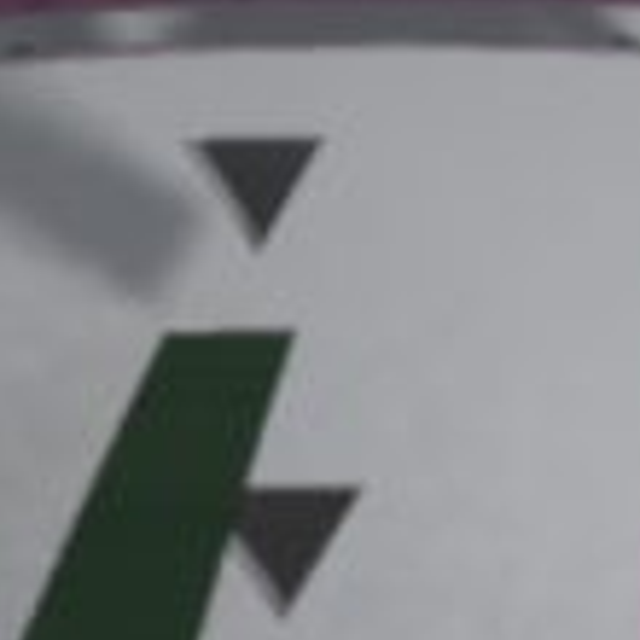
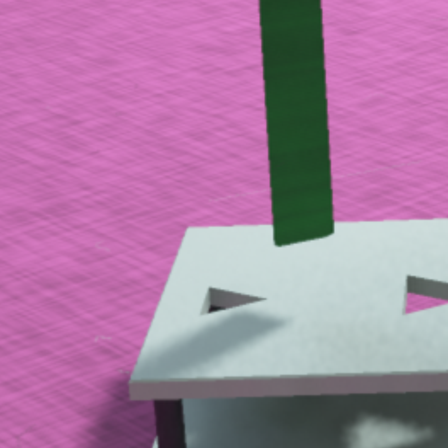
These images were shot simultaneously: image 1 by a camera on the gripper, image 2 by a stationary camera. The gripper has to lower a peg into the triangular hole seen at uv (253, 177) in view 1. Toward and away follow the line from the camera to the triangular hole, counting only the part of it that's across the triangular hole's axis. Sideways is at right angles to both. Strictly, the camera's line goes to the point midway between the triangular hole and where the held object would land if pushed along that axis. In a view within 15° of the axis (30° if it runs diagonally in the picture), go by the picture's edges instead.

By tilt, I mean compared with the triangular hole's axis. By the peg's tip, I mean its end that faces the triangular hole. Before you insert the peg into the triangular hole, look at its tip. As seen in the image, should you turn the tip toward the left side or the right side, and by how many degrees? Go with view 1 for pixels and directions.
The right side, 2 degrees
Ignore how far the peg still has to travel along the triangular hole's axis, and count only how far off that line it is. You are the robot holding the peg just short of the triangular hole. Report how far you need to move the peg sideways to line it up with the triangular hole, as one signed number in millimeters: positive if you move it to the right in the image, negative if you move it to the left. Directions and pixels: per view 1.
-7.2 mm
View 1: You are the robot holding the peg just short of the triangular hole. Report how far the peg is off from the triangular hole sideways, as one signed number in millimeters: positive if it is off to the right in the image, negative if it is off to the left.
+7.2 mm
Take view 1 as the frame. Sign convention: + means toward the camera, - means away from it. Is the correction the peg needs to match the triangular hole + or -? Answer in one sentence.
The correction is +.
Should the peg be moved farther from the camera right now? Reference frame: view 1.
No
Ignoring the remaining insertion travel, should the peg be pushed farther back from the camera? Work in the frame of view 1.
No.
